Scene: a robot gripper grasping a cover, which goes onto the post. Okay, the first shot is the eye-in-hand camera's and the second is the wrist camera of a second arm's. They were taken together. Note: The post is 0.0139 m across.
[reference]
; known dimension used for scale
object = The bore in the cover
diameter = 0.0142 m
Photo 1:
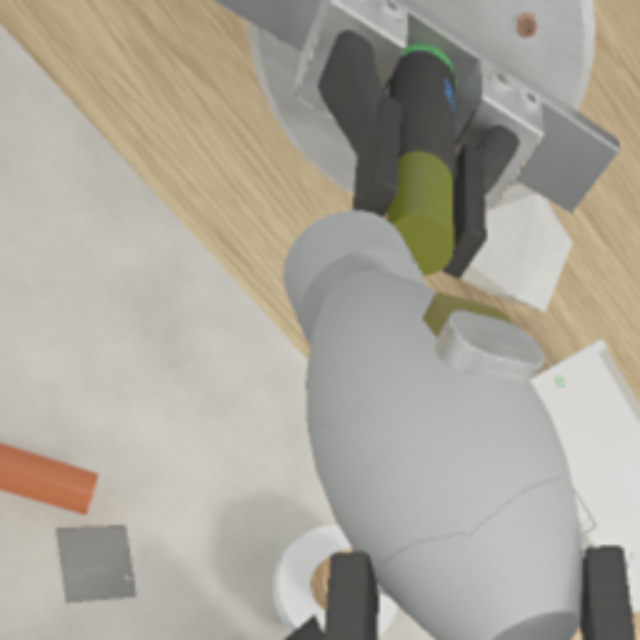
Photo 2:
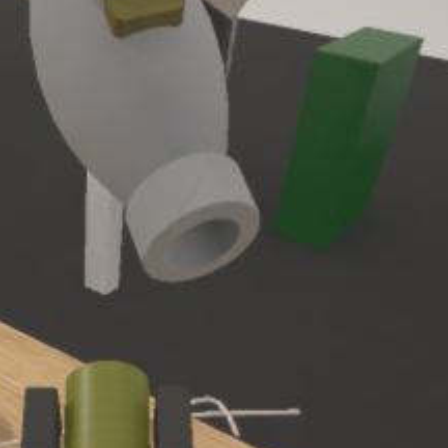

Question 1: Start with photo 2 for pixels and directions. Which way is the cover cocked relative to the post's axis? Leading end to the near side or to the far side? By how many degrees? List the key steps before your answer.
Leading end at (202, 245)
50 mm back along its center line: (115, 39)
If it were straight, that would be at (185, 74)
The difference has a component of 51.3 px to the near side
At about 4.81 px/mm, that's 51.3 / 4.81 = 10.7 mm
Its back end leans asin(10.7 / 50) = 12° that way, so its leading end points to the far side
Final answer: Far side, 12°
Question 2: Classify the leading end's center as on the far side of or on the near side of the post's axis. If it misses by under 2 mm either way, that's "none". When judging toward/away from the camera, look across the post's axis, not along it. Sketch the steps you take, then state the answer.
Photo 2: leading end at (202, 245), post at (107, 385)
Photo 1: leading end at (346, 271), post at (418, 246)
Let g be the gap along the axis, d the offset away from photo 2's camera, and s the offset to the right in photo 2
s ≈ 17.4 mm
In photo 2 it looks 24.7 mm out along the axis: 0.83 g - 0.55 d + 0.05 s = 24.7
In photo 1 it looks 4.5 mm out along the axis: 0.59 g + 0.68 d - 0.43 s = 4.5
Solving: g = 25.6 mm, d = -4.6 mm
Final answer: Near side
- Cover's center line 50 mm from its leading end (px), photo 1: (451, 487)
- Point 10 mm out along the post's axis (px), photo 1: (418, 280)
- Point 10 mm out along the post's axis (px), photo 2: (107, 337)
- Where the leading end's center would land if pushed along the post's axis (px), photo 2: (213, 363)
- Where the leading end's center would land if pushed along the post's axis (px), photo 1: (354, 179)
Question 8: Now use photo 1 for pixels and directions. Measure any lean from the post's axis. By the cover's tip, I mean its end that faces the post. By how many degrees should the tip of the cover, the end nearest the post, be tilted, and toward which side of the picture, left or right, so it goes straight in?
21° to the right
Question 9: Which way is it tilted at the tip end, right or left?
left
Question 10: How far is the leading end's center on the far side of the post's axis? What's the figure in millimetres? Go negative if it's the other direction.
-12.3
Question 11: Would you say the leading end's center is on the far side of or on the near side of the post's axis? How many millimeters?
Near side, 12.3 mm
